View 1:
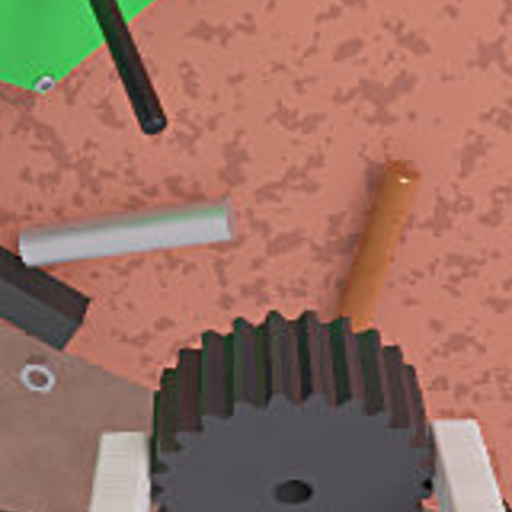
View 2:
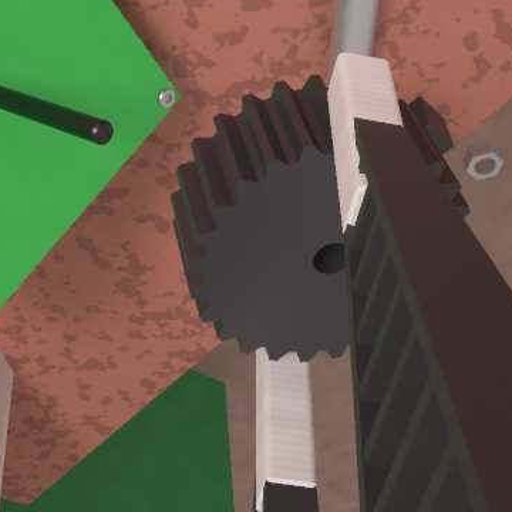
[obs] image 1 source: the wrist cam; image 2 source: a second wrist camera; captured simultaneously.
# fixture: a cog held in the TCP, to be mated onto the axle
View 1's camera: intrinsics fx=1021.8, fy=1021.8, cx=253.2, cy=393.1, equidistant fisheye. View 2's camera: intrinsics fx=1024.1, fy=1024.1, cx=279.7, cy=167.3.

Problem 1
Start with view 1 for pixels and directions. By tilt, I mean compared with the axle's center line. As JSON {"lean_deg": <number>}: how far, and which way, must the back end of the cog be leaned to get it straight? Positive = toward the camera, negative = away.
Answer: {"lean_deg": -31.9}
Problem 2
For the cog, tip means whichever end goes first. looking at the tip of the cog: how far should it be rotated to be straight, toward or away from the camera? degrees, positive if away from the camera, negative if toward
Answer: -31.9°
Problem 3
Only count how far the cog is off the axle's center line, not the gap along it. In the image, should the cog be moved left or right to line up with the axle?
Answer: Left
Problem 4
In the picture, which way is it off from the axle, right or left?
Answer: right
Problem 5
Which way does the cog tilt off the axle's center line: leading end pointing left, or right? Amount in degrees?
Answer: right, 14.1°
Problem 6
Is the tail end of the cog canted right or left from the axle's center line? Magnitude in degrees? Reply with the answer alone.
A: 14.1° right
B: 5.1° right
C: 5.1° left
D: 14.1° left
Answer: D
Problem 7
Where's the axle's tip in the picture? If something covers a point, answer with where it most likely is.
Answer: x=156, y=128
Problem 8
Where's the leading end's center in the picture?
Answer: x=287, y=409
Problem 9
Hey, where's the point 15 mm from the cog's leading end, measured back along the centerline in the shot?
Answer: x=291, y=472
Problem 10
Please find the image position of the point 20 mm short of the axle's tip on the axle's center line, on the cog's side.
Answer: x=189, y=209
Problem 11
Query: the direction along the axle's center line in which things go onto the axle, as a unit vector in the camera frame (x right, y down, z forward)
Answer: [-0.37, -0.90, 0.24]
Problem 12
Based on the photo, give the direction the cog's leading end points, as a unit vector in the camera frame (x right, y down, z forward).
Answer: [-0.02, -0.73, 0.69]
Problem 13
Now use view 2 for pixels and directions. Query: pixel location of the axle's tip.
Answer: x=104, y=133
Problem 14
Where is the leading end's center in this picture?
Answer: x=304, y=190
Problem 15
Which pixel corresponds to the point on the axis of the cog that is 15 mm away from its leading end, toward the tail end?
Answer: x=325, y=241
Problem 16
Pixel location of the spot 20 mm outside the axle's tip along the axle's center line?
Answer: x=157, y=151
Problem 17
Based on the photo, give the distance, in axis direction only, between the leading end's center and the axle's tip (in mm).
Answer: 65.4 mm
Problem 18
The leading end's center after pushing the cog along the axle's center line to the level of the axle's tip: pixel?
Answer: x=102, y=122
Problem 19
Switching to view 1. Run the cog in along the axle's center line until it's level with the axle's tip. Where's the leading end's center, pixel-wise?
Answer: x=167, y=124
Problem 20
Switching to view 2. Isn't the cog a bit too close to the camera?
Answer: Yes
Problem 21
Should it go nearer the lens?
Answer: No
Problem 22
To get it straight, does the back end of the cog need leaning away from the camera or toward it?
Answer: Away from the camera
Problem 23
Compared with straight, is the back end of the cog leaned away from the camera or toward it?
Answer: Toward the camera
